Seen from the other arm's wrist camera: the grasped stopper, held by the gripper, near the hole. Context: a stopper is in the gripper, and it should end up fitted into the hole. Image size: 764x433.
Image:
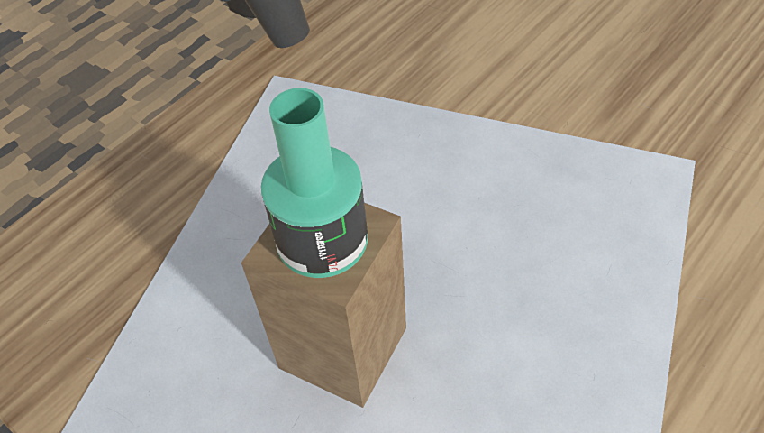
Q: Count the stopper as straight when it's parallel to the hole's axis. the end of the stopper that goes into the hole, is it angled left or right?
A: right
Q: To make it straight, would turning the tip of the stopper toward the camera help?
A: No
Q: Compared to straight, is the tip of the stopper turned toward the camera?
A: Yes
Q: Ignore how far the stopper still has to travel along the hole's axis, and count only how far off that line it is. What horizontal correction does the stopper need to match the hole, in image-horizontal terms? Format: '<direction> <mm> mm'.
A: left 3.2 mm
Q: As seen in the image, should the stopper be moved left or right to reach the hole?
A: Left
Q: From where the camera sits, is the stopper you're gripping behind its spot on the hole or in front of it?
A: Behind
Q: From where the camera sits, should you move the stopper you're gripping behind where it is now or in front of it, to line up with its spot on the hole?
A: In front
